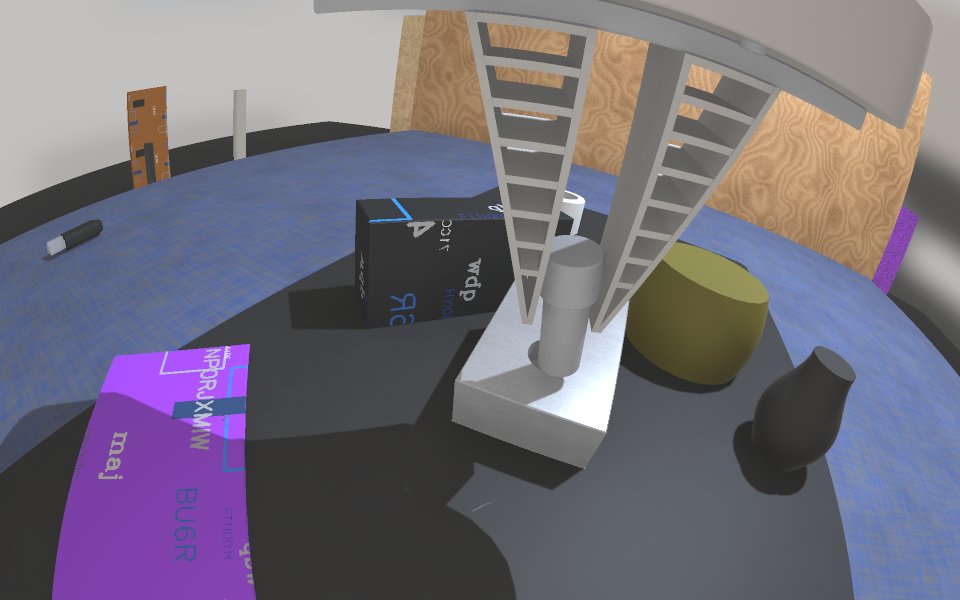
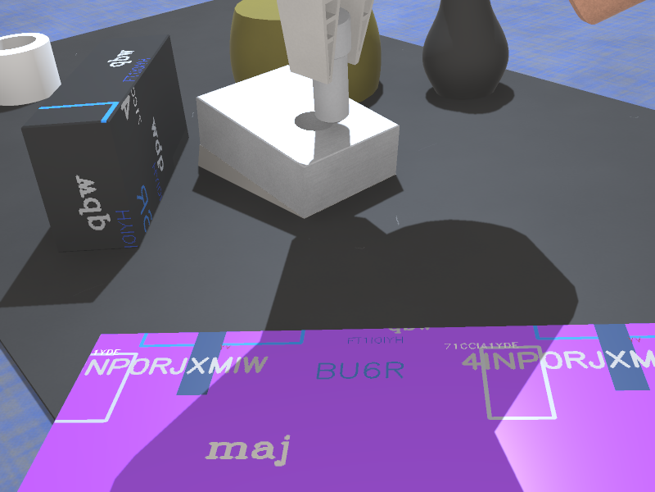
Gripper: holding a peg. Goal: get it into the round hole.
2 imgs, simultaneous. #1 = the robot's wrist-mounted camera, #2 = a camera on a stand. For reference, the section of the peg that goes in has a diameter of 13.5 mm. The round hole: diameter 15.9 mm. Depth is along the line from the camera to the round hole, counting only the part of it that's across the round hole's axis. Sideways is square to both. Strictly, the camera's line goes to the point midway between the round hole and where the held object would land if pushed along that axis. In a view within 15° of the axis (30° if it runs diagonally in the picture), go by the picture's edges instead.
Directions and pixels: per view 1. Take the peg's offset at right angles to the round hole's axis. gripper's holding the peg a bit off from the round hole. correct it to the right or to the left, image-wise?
to the left
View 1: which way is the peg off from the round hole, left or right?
right
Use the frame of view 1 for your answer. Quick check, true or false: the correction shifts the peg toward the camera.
False
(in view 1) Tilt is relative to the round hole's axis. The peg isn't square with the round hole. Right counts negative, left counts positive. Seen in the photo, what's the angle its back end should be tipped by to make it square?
-7°
